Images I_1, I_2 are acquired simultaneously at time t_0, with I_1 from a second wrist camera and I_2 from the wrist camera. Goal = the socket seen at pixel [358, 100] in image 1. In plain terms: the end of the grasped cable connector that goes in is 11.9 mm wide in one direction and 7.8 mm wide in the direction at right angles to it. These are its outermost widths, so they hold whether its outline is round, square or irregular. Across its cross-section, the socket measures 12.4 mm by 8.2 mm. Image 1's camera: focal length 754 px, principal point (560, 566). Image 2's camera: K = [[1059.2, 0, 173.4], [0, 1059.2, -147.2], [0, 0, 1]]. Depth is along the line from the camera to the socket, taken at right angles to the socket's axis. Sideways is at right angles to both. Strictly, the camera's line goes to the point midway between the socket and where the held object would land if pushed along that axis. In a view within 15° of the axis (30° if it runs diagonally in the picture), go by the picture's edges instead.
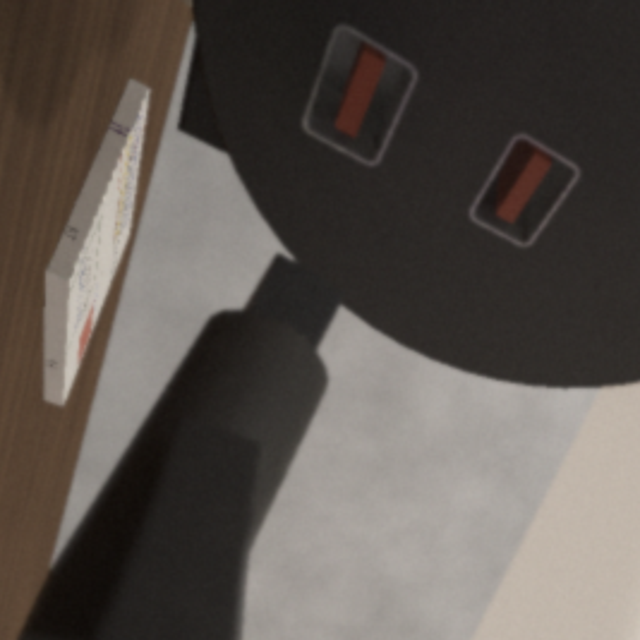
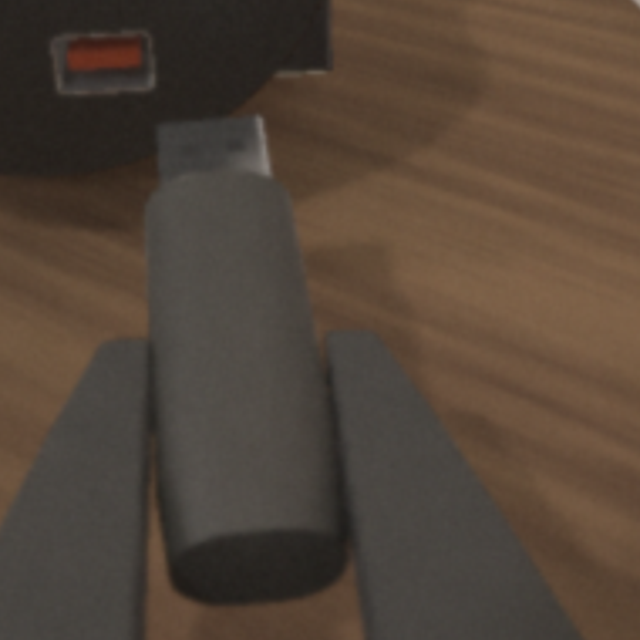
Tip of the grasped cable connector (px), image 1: (297, 305)
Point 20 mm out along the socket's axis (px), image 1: (332, 220)
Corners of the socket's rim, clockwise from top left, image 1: (339, 24), (416, 71), (374, 164), (304, 127)
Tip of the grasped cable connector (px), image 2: (210, 142)
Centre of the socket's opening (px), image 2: (103, 63)
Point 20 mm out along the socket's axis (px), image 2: (90, 158)
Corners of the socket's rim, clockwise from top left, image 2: (53, 39), (147, 33), (152, 87), (60, 92)
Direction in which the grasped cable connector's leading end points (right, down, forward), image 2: [-0.06, -0.52, 0.85]
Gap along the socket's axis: 18.7 mm
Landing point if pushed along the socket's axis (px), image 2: (207, 55)
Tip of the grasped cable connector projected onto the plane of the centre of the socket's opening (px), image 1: (322, 198)
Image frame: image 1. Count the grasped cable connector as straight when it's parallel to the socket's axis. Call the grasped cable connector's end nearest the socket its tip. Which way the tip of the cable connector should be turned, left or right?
It should be turned to the left.
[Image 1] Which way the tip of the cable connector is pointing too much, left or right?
It points too much to the right.
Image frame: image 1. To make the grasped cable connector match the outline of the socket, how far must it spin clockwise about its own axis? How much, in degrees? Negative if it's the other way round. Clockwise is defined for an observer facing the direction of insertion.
0
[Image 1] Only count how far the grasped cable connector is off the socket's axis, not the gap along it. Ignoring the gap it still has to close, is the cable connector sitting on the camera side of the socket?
No
